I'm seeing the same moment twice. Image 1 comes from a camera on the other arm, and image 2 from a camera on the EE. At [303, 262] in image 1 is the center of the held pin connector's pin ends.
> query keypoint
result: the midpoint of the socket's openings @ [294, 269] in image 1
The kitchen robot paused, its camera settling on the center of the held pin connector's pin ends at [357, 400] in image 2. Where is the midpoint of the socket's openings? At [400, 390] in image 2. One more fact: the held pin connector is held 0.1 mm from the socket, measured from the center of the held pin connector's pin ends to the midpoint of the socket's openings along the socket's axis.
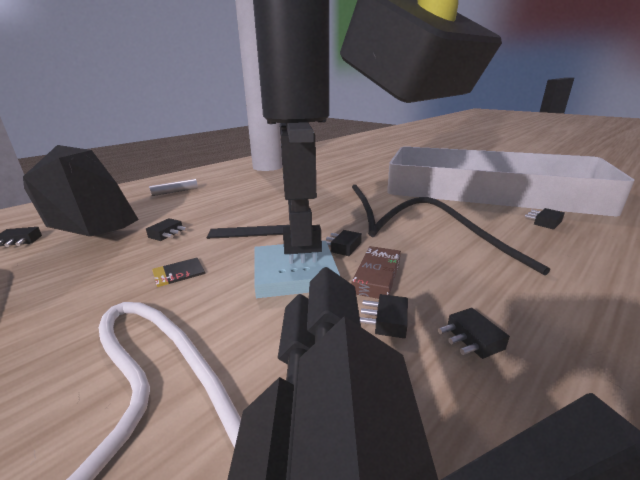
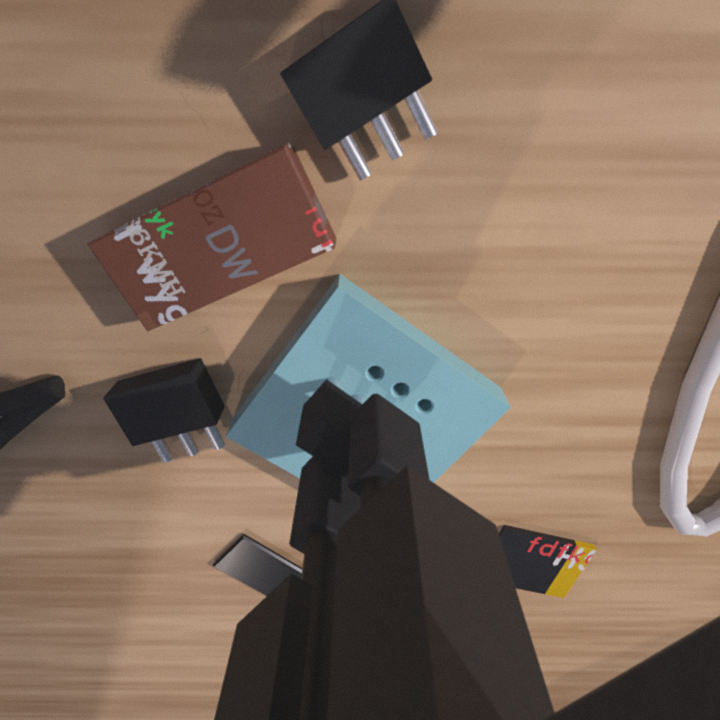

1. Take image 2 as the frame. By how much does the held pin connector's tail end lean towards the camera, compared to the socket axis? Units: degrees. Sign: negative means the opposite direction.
0

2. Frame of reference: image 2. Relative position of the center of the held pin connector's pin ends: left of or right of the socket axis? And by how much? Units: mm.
Left, 11 mm

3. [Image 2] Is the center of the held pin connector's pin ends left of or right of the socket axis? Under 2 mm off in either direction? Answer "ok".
Left

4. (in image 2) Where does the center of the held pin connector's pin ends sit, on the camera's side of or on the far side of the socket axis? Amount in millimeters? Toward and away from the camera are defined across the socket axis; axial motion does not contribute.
Far side, 2 mm

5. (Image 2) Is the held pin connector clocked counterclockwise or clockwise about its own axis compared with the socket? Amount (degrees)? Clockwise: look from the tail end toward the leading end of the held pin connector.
Clockwise, 3°

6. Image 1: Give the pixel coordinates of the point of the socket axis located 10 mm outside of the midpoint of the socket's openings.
[293, 256]

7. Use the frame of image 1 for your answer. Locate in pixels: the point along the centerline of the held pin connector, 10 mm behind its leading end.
[302, 249]

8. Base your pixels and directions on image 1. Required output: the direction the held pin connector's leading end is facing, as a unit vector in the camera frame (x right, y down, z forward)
[0.02, 0.89, 0.45]

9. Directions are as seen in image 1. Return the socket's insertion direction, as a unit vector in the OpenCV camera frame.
[0.02, 0.89, 0.45]

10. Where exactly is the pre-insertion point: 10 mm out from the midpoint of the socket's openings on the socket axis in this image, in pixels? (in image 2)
[402, 411]

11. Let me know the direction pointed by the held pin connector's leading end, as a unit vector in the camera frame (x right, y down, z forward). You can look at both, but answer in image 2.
[0.00, -0.45, 0.89]

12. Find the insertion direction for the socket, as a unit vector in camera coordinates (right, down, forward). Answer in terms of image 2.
[0.00, -0.45, 0.89]

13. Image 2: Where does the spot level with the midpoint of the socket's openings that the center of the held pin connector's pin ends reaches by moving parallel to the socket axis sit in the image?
[357, 399]

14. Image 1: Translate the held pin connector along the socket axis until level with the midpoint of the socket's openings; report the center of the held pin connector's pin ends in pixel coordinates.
[303, 262]
